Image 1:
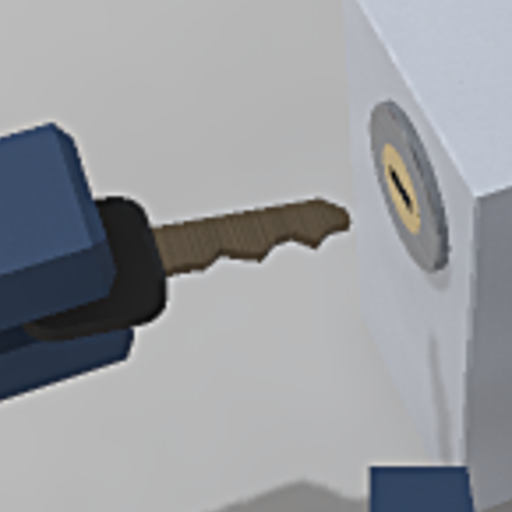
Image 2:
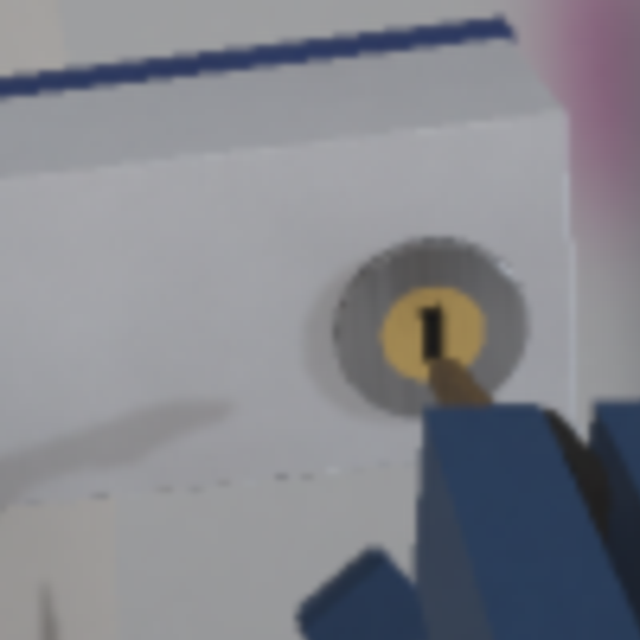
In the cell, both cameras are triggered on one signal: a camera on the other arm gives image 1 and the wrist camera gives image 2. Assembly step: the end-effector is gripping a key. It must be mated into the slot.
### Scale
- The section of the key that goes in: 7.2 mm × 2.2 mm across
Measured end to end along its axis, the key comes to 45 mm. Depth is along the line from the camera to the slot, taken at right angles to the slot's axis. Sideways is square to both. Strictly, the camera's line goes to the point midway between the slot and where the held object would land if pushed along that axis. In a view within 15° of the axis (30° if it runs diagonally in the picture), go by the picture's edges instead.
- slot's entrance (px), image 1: (401, 189)
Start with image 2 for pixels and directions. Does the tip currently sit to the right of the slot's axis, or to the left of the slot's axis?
left
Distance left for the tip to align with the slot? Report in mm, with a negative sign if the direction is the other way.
-1
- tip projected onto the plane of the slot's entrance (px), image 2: (426, 345)
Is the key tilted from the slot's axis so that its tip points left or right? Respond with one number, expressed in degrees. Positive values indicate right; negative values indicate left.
-11
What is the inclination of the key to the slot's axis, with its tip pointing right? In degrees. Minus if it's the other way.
-11
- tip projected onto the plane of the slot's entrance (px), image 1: (405, 201)
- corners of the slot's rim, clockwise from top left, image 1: (390, 162), (412, 202), (412, 215), (390, 176)
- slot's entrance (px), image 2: (433, 334)
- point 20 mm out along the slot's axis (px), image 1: (265, 232)
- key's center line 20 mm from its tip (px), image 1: (207, 244)
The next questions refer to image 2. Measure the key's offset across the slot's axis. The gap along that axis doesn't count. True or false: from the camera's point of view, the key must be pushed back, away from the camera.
False
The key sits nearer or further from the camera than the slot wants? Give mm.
Further, 1 mm.
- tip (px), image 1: (347, 219)
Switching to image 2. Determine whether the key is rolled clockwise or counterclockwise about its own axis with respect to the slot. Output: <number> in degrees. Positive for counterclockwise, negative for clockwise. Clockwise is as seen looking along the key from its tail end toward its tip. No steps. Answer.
-7
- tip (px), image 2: (436, 375)
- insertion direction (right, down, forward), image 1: [0.93, -0.29, 0.22]
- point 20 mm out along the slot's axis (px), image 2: (458, 405)
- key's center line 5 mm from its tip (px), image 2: (450, 391)
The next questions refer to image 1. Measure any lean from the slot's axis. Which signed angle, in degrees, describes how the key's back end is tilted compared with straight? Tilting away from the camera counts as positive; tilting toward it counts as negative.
-9°
